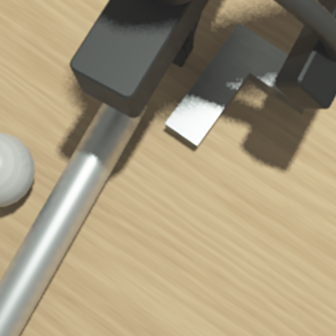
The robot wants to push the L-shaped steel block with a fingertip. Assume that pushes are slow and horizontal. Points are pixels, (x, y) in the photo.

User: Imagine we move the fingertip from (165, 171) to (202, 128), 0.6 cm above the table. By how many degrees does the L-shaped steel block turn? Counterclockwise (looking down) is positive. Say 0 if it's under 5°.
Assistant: 0
